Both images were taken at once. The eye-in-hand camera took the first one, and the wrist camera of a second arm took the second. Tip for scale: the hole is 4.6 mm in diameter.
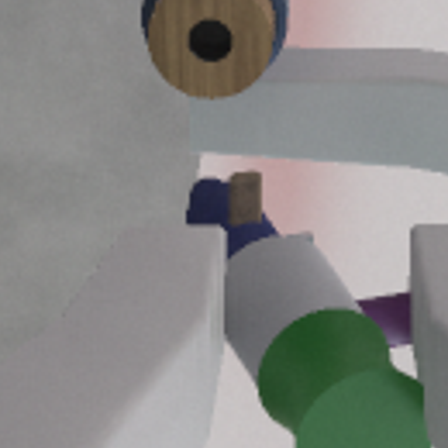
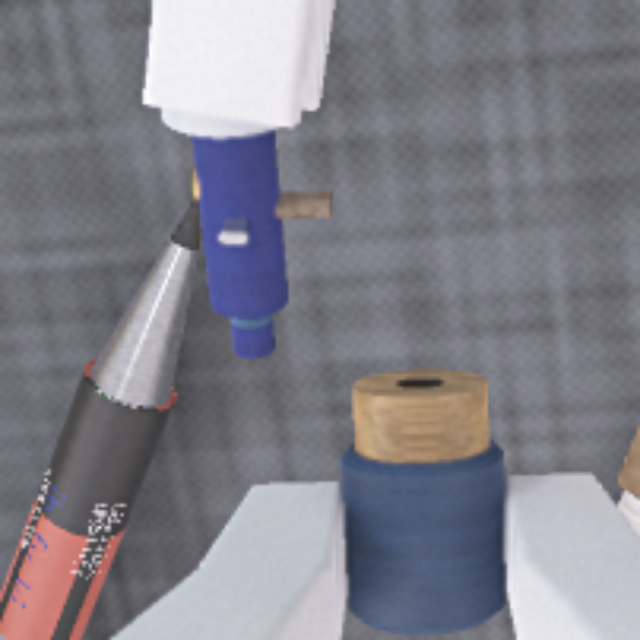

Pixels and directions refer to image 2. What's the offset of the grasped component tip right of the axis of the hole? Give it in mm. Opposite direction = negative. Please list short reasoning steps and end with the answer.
Tip at (254, 348), hole at (420, 383)
Gap along the axis ≈ 3.9 mm
Pushed straight in, it lands at (256, 387)
Its miss has a component of 163.6 px left
Scale that way ≈ 9.99 px/mm
Offset = 163.6 / 9.99 = 16.4 mm
Answer: -16.4

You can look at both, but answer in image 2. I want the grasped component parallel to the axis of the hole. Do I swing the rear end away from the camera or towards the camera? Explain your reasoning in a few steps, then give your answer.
If it were straight, the grasped component would be seen about 79° from end-on
It's seen about 61° from end-on
Its rear end leans 79 - 61 = 18° towards the camera, so its tip points away from the camera
Answer: away

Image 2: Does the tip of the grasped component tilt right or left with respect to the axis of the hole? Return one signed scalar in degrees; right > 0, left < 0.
+1
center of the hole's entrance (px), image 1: (210, 40)
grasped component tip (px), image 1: (207, 193)
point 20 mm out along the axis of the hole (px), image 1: (195, 107)
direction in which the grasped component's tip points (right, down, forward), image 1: [-0.35, -0.34, 0.87]
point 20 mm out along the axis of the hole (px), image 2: (414, 183)
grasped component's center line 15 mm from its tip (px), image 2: (241, 211)
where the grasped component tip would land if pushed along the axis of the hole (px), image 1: (210, 179)

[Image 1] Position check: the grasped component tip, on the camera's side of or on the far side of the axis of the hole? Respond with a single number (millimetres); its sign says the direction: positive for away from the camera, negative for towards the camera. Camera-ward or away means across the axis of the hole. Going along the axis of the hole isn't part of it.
+16.2

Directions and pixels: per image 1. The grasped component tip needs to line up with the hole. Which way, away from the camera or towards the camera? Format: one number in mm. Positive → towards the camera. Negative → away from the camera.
+16.2

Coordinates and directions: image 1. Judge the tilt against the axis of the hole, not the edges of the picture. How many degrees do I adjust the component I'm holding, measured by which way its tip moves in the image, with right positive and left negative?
19°

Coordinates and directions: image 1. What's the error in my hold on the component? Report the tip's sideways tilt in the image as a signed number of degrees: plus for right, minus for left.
-19°
